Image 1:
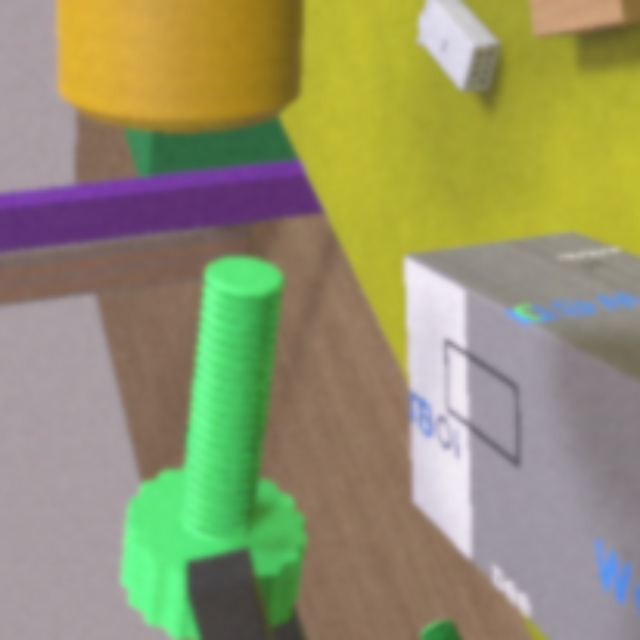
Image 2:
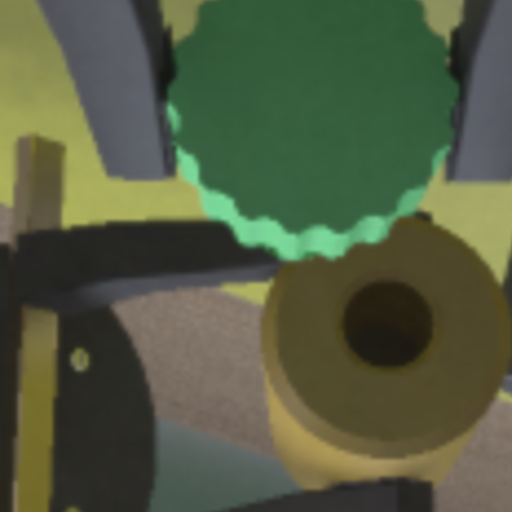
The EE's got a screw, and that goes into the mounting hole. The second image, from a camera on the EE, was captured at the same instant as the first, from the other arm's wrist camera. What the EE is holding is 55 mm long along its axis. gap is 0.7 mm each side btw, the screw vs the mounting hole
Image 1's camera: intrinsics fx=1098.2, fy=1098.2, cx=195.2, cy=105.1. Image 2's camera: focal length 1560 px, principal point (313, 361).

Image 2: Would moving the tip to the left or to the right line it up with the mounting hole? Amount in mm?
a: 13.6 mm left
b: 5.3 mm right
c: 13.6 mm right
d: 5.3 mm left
c
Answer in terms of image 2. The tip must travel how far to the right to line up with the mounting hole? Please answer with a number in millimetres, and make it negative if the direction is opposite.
13.6
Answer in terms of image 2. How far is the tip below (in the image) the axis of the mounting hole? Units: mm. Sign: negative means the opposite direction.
-8.7
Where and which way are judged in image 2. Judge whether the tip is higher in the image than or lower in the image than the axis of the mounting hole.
higher
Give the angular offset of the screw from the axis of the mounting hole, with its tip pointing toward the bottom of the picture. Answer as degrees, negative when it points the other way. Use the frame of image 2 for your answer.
-4.6
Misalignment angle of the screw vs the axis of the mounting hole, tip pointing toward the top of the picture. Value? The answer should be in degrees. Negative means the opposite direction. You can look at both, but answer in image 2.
4.6
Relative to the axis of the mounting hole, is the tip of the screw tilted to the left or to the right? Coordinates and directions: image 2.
left
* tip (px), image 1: (245, 273)
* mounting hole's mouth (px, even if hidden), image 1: (188, 101)
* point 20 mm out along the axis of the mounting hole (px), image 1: (186, 223)
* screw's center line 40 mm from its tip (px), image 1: (218, 501)
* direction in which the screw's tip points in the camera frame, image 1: [0.09, -0.95, -0.29]
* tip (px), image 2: (294, 217)
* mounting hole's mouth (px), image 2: (388, 321)
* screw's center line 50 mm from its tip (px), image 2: (311, 107)
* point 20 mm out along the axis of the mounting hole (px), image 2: (396, 286)
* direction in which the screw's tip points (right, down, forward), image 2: [-0.05, 0.13, 0.99]
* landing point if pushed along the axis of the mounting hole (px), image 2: (295, 264)
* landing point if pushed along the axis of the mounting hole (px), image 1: (248, 126)
